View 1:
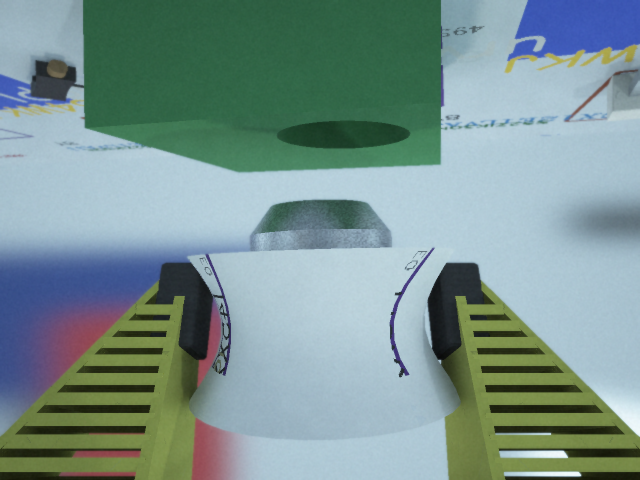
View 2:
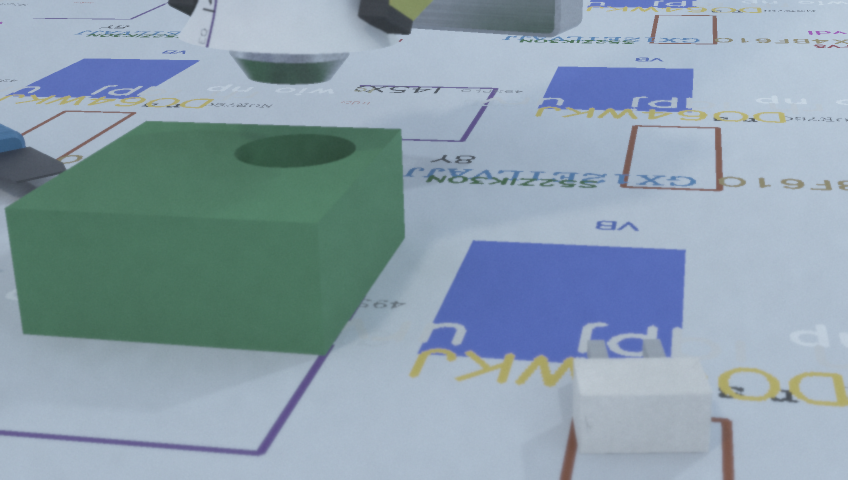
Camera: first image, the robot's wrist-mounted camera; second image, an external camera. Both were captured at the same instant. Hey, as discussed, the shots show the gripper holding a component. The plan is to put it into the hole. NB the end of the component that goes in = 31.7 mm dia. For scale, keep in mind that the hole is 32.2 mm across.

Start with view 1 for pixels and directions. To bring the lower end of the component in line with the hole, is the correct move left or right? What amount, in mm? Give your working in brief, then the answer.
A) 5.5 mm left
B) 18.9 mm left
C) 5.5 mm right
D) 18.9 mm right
Leading end at (319, 206), hole at (342, 136)
Gap along the axis ≈ 17.4 mm
Pushed straight in, it lands at (319, 129)
Its miss has a component of 23.5 px left
Scale that way ≈ 4.27 px/mm
Offset = 23.5 / 4.27 = 5.5 mm
Final answer: C

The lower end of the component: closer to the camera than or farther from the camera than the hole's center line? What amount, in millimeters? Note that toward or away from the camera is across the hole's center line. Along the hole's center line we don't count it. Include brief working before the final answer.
View 1: leading end at (319, 206), hole at (342, 136)
View 2: leading end at (289, 77), hole at (295, 150)
Let g be the gap along the axis, d the offset away from view 1's camera, and s the offset to the right in view 1
s ≈ -5.5 mm
In view 1 it looks 15.4 mm out along the axis: 0.98 g + 0.2 d = 15.4
In view 2 it looks -0.3 mm across the axis (right is positive): -0.53 d + 0.85 s = -0.3
Solving: g = 17.4 mm, d = -8.3 mm
Final answer: 8.3 mm closer

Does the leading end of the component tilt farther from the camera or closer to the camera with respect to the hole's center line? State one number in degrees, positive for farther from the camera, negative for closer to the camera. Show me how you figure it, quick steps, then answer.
If it were straight, the component would be seen about 87° from end-on
It's seen about 82° from end-on
Its rear end leans 87 - 82 = 5° closer to the camera, so its leading end points farther from the camera
Final answer: 5

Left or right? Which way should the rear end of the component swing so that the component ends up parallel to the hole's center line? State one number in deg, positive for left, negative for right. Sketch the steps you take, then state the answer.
Leading end at (319, 206)
30 mm back along its center line: (323, 340)
If it were straight, that would be at (320, 338)
The difference has a component of 3.7 px right
At about 4.45 px/mm, that's 3.7 / 4.45 = 0.8 mm
Its rear end leans asin(0.8 / 30) = 2° that way, so its leading end points left
Final answer: 2

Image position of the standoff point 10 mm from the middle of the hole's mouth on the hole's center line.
(343, 177)

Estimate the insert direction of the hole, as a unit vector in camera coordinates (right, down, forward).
[0.00, -1.00, -0.02]

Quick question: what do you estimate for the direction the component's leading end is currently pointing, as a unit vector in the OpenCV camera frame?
[-0.03, -1.00, 0.06]

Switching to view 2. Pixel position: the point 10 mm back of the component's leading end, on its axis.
(289, 39)

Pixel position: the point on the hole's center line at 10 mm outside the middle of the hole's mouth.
(293, 113)

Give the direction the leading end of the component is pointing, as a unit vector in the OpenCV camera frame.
[-0.03, 0.96, 0.29]

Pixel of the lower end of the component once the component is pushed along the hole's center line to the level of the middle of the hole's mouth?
(293, 140)

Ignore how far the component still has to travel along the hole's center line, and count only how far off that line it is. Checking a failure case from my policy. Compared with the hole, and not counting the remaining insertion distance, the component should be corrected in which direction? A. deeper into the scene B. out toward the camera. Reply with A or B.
B

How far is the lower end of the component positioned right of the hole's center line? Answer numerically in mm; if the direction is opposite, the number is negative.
-0.3

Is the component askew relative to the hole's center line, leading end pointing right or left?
Left

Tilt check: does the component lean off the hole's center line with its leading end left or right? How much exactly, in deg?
4° left
